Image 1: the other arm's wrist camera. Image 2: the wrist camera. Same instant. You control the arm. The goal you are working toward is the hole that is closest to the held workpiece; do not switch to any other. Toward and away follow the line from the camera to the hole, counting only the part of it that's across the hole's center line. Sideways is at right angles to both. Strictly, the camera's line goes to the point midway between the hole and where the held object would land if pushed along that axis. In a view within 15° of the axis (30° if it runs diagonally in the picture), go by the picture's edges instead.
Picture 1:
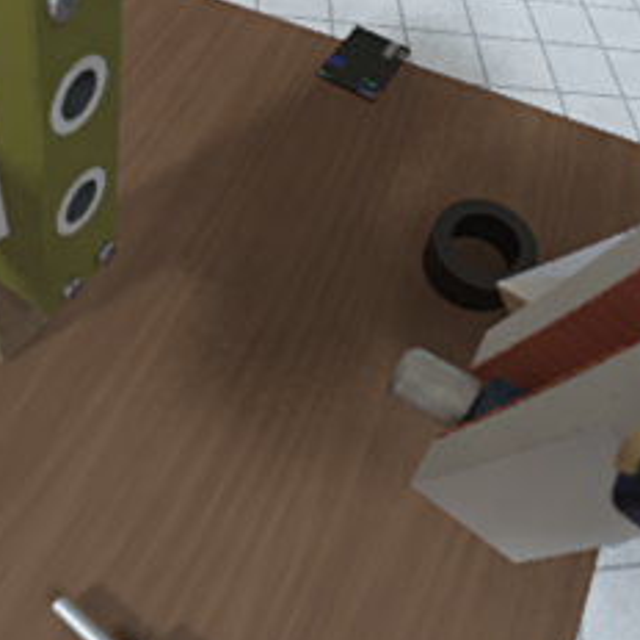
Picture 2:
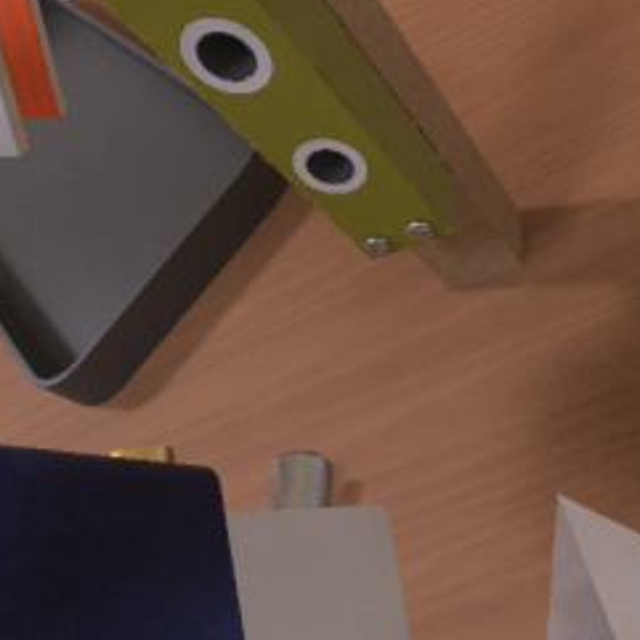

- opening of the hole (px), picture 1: (81, 201)
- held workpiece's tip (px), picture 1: (396, 368)
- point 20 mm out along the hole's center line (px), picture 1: (175, 257)
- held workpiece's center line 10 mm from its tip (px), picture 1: (451, 399)
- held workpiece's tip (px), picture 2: (304, 457)
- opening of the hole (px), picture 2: (330, 167)
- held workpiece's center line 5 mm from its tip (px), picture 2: (301, 488)
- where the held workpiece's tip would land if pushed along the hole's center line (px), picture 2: (321, 156)
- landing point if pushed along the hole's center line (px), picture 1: (81, 190)
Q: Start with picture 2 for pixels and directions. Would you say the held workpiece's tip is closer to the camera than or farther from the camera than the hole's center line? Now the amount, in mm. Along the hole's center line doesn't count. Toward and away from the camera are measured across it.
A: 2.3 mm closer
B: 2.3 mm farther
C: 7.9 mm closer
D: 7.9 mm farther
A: A
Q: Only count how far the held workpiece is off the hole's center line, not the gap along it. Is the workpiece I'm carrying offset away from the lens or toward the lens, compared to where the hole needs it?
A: It's offset toward the lens.
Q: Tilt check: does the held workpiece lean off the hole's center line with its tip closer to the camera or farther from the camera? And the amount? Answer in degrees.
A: closer, 1 deg
